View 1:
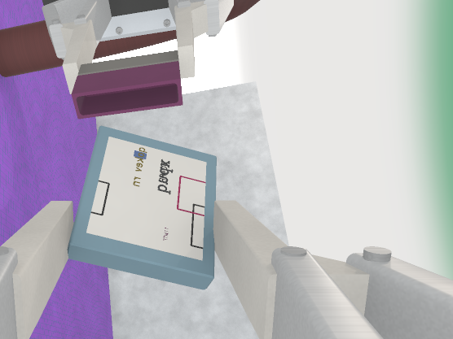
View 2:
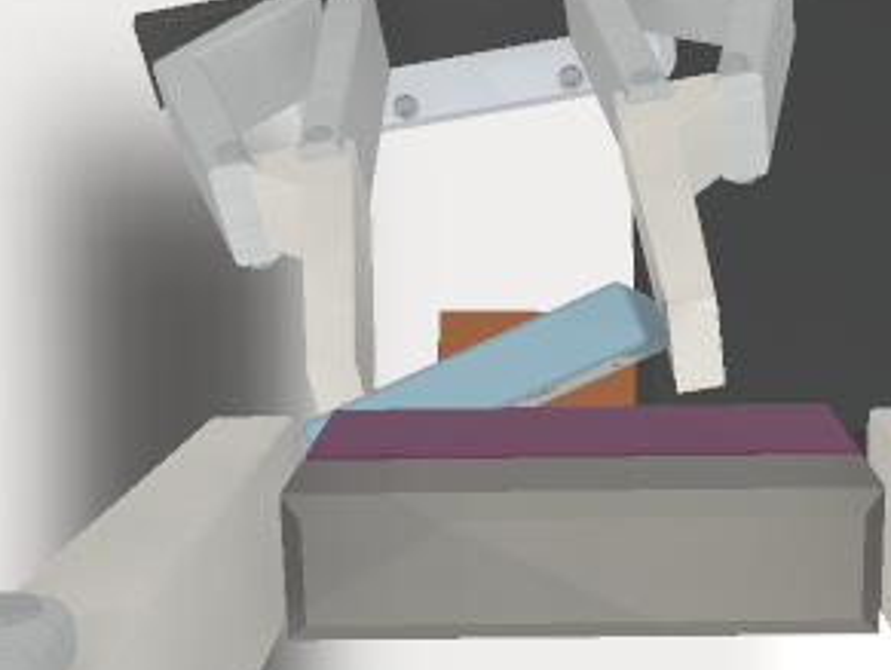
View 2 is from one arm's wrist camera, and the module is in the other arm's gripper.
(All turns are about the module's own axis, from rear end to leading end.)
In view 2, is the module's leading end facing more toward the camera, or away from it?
Toward

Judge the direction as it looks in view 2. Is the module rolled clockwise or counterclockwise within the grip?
Counterclockwise

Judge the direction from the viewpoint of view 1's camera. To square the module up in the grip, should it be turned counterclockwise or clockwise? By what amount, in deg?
Counterclockwise, 14.1°

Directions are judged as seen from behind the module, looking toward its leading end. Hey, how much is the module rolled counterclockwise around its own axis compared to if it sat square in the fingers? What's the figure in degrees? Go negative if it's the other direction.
-14.1
